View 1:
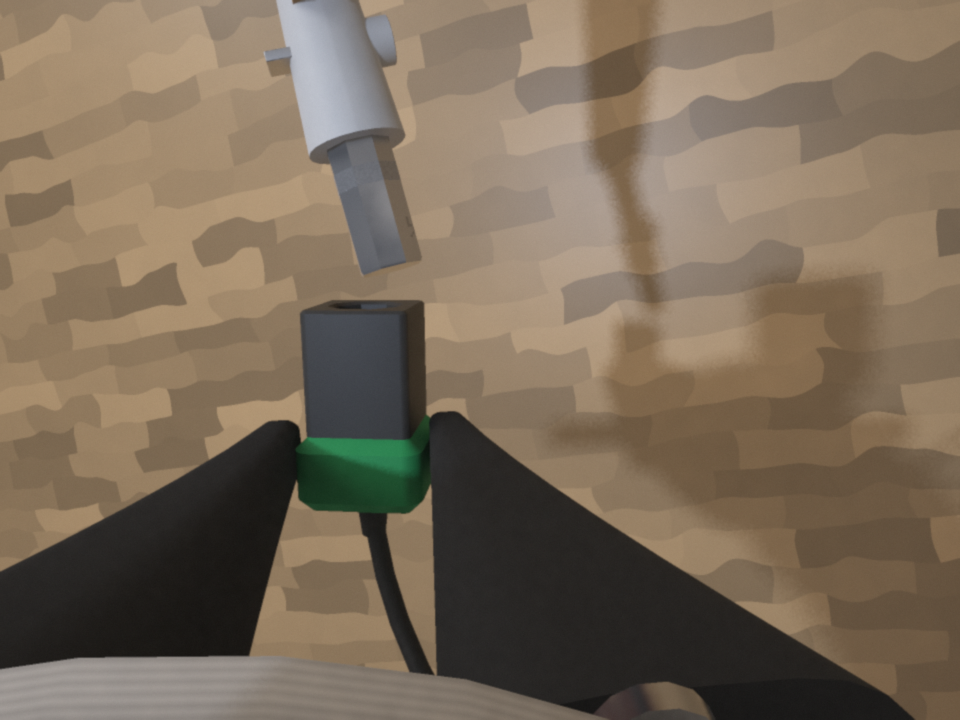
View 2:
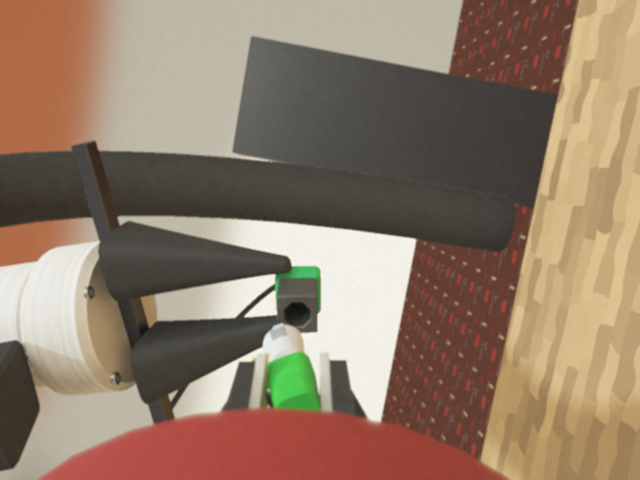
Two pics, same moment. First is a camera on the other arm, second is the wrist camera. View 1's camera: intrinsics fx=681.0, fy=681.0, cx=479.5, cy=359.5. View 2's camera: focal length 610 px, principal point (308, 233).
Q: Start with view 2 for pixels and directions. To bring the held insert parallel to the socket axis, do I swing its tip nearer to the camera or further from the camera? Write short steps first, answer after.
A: If it were straight, the held insert would be seen about 27° from end-on
It's seen about 11° from end-on
Its tail end leans 27 - 11 = 16° nearer to the camera, so its tip points further from the camera
So: nearer

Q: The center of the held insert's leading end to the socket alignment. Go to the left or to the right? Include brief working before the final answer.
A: Tip at (281, 335), socket at (297, 315)
Gap along the axis ≈ 5.1 mm
Pushed straight in, it lands at (282, 328)
Its miss has a component of 14.0 px to the left
Scale that way ≈ 2.97 px/mm
Offset = 14.0 / 2.97 = 4.7 mm
So: right

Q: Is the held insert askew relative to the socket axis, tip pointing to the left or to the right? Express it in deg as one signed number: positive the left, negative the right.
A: 4

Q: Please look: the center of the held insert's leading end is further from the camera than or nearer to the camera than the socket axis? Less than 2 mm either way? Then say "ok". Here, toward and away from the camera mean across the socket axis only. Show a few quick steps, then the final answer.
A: View 2: tip at (281, 335), socket at (297, 315)
View 1: tip at (392, 269), socket at (365, 305)
Let g be the gap along the axis, d the offset away from view 2's camera, and s the offset to the right in view 2
s ≈ -4.7 mm
In view 2 it looks 6.9 mm out along the axis: 0.42 g + 0.91 d + 0.02 s = 6.9
In view 1 it looks 4.4 mm out along the axis: 0.99 g - 0.04 d + 0.1 s = 4.4
Solving: g = 5.1 mm, d = 5.3 mm
So: further
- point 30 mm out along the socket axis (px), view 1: (356, 68)
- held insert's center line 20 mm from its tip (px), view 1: (348, 111)
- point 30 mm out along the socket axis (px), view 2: (295, 359)
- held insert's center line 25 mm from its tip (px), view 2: (285, 352)
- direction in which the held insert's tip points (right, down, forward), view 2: [-0.09, -0.03, 1.00]
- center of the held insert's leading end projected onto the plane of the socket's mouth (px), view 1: (393, 309)

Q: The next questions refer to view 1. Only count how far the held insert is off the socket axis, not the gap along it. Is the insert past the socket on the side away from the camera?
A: No

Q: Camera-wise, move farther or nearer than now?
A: Farther

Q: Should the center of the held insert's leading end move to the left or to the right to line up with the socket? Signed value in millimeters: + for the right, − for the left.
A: -3.5

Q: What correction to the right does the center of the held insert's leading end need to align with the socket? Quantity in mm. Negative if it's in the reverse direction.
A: -3.5
